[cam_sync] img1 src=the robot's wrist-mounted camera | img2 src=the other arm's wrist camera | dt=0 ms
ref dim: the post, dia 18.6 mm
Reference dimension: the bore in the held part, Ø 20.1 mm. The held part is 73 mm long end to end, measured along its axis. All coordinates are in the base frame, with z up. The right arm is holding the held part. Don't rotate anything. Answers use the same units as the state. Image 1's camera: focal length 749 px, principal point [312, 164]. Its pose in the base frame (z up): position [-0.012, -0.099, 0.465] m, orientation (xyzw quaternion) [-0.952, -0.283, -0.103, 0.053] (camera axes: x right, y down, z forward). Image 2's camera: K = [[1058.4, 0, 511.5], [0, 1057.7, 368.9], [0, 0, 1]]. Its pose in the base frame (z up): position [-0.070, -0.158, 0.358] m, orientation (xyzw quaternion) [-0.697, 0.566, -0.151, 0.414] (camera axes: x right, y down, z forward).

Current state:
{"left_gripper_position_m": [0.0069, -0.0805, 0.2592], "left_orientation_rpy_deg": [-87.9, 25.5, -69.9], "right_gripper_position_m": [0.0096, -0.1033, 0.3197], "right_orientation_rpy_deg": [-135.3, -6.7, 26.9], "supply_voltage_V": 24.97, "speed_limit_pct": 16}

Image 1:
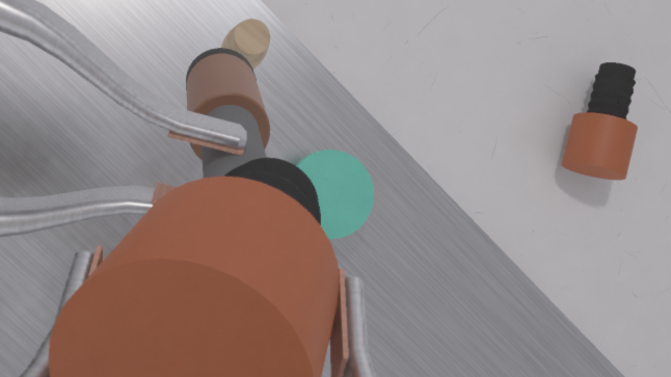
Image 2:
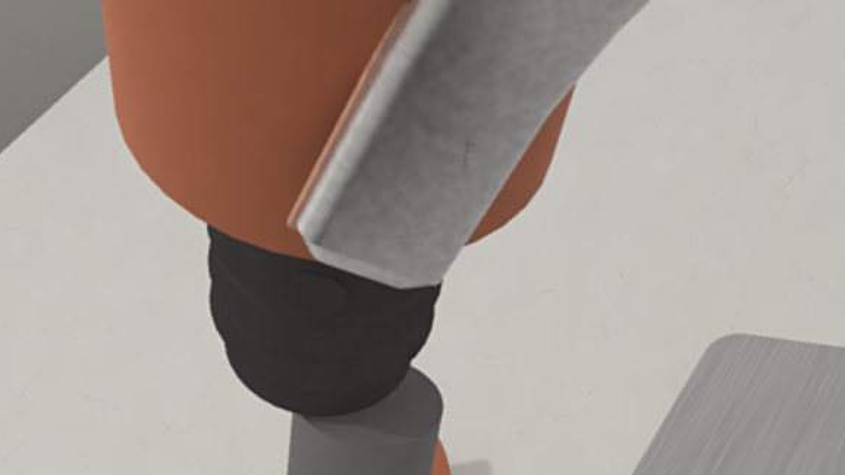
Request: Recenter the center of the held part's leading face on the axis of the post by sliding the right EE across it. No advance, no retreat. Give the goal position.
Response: [0.0075, -0.1109, 0.3169]
